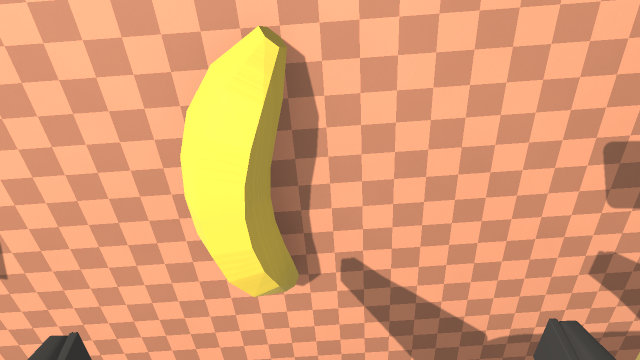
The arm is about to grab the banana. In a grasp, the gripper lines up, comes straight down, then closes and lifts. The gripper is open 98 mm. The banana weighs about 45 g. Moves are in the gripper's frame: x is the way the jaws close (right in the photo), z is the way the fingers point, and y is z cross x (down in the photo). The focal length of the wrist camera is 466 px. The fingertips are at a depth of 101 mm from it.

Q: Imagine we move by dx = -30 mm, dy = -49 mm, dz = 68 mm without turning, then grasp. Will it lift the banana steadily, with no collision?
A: No.
